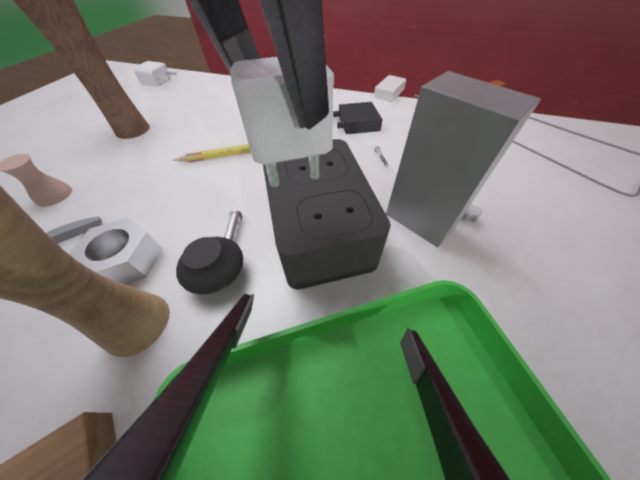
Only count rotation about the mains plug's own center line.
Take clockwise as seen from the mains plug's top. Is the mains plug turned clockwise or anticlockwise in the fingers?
clockwise
